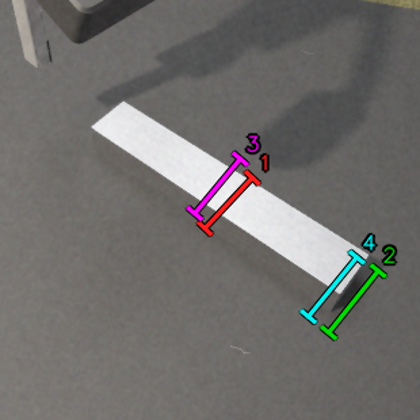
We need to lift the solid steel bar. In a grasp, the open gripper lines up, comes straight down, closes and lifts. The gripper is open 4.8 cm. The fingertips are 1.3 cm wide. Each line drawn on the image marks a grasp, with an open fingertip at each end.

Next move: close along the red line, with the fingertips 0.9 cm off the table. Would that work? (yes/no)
yes
